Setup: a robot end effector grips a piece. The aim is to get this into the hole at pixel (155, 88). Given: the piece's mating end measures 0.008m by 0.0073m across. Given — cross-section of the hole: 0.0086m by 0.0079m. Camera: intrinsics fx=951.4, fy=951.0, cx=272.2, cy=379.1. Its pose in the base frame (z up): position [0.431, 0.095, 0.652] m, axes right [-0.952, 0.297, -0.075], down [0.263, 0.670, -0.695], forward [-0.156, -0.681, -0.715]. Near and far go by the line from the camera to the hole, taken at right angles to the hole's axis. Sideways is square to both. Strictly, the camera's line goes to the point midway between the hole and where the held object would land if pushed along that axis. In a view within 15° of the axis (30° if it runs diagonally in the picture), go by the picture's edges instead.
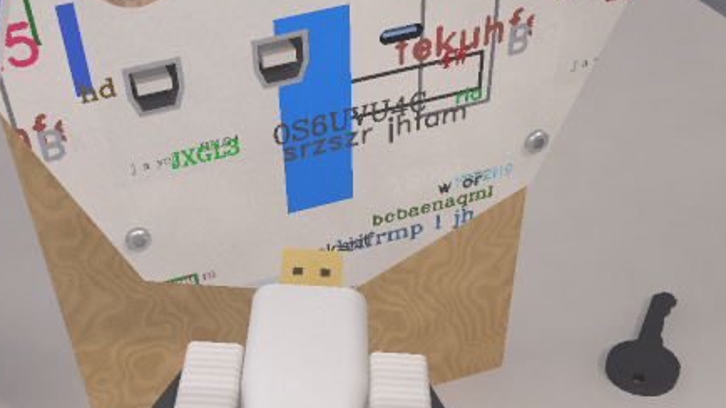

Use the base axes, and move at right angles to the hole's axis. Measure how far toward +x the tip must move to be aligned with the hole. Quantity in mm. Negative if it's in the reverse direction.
8.7
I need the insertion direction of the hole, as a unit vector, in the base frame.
[0.00, -1.00, 0.00]
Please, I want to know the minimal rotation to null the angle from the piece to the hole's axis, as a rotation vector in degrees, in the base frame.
[-7, 0, 20]
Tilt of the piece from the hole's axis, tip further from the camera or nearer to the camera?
further
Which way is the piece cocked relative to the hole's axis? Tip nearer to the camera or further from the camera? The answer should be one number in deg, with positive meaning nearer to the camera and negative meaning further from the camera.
-12.7
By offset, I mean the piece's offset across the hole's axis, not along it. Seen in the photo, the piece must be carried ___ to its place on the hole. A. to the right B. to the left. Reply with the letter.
B
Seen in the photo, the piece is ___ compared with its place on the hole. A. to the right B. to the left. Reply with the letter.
A
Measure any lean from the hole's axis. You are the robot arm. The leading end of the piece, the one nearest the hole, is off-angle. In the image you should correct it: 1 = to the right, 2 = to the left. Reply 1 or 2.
2
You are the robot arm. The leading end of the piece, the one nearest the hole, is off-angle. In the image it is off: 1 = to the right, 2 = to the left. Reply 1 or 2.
1
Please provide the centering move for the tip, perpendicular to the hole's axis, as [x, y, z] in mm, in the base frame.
[8.7, 0.0, -1.7]
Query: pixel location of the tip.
(311, 271)
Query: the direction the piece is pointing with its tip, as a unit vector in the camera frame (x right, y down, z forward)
[0.06, -0.63, 0.77]
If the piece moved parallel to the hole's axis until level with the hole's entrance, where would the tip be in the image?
(200, 69)
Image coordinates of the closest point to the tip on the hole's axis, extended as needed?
(251, 296)
